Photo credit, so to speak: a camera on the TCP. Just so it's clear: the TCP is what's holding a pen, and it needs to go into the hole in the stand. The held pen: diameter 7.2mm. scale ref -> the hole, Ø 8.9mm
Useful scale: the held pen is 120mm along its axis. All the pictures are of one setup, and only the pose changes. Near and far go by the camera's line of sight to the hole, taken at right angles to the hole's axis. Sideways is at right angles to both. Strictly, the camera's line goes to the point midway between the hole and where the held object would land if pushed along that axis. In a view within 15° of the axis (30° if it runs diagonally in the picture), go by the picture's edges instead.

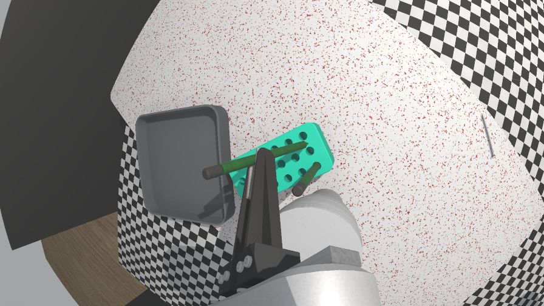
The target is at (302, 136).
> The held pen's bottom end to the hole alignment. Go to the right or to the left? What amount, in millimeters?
left, 6.8 mm
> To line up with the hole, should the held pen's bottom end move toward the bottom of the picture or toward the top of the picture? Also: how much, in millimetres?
up, 6.5 mm

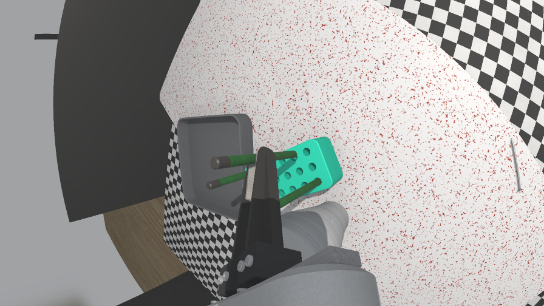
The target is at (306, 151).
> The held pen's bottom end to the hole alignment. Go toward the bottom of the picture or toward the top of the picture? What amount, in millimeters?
down, 1.0 mm
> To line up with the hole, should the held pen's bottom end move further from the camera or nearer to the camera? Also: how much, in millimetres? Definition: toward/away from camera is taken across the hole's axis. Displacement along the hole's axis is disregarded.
nearer, 3.5 mm

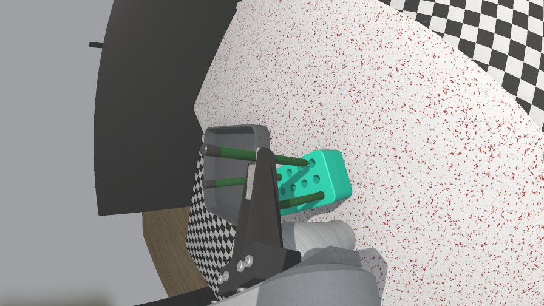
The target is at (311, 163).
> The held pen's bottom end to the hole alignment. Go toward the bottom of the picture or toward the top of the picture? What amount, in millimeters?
up, 0.2 mm
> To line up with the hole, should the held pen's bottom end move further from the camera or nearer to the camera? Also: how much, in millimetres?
further, 1.4 mm

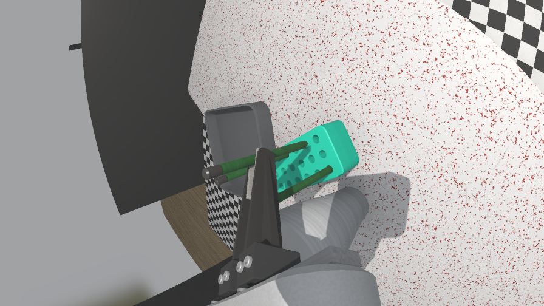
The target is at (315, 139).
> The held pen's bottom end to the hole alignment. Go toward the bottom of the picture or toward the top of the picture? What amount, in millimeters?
up, 0.9 mm
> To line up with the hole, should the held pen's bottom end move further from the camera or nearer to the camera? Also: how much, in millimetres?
nearer, 1.0 mm

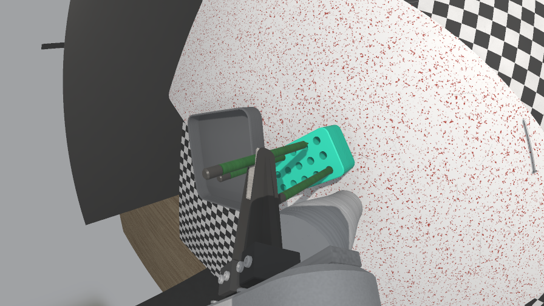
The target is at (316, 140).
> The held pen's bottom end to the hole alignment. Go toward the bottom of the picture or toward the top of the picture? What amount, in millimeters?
0.0 mm
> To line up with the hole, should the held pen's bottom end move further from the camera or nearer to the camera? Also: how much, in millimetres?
0.0 mm

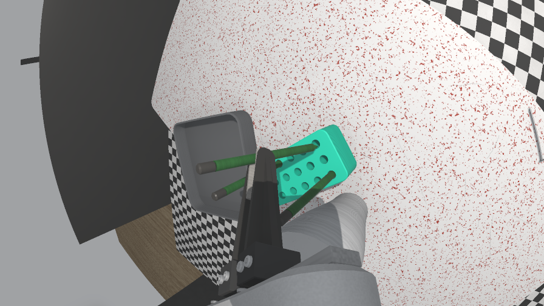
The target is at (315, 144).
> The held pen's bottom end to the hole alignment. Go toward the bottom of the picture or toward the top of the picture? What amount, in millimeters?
up, 2.7 mm
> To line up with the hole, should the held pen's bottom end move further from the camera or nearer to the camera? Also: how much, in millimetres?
further, 1.5 mm
